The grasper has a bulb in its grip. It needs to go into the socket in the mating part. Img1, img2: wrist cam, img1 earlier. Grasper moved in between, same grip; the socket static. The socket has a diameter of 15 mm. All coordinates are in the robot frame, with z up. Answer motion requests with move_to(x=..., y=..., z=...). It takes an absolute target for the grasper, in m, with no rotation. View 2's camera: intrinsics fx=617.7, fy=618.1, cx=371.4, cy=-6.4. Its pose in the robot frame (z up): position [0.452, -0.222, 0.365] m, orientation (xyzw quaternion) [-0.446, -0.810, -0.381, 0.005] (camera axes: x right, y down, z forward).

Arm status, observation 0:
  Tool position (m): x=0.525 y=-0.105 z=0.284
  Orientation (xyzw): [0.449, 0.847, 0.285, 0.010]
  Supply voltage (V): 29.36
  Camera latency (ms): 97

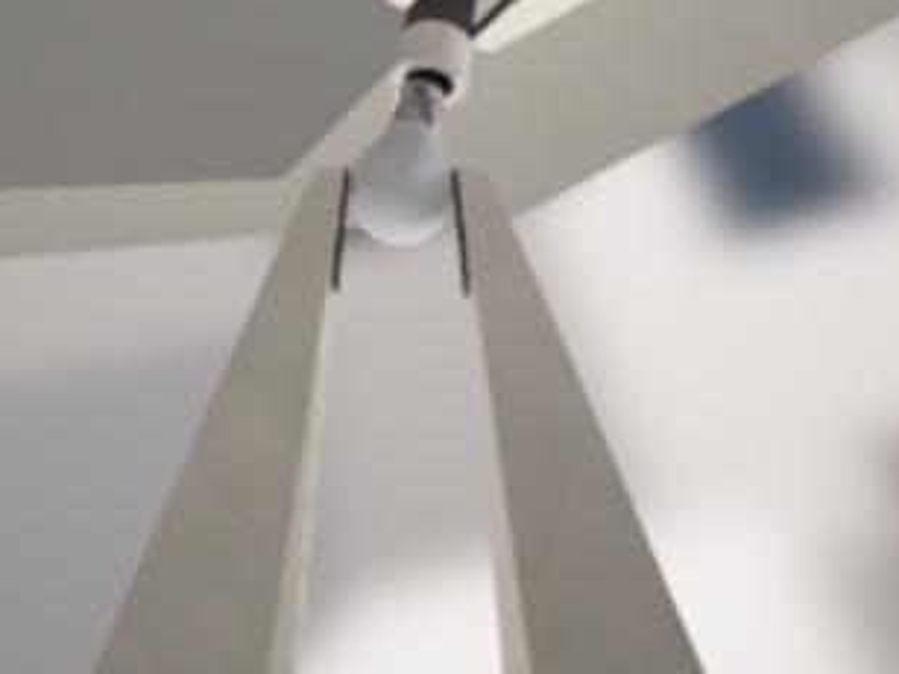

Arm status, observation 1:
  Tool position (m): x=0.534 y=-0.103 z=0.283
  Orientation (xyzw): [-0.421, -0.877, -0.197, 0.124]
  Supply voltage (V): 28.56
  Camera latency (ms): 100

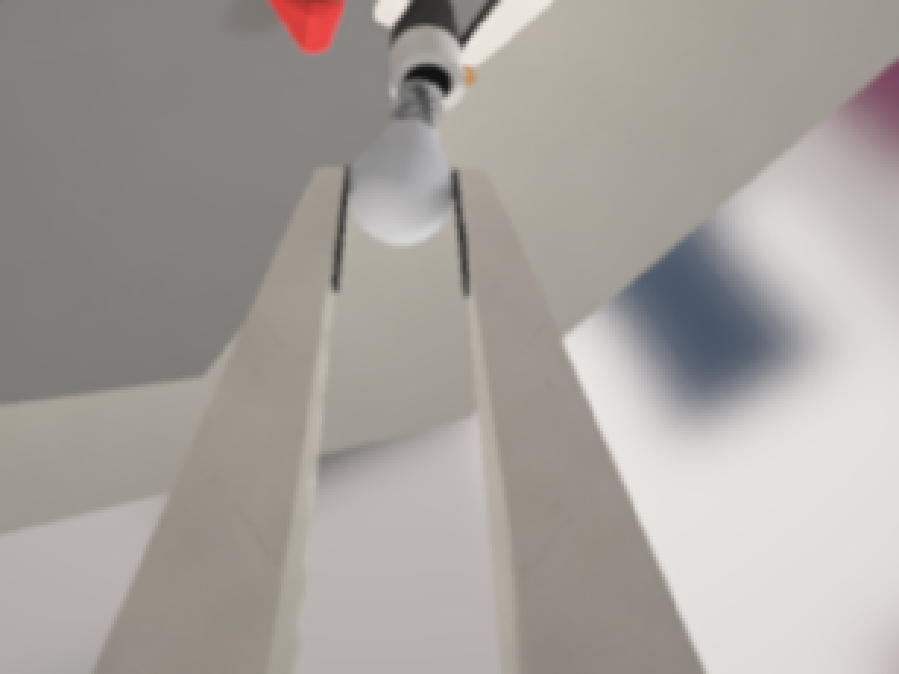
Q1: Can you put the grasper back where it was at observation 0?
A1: move_to(x=0.525, y=-0.105, z=0.284)
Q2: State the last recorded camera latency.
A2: 100 ms
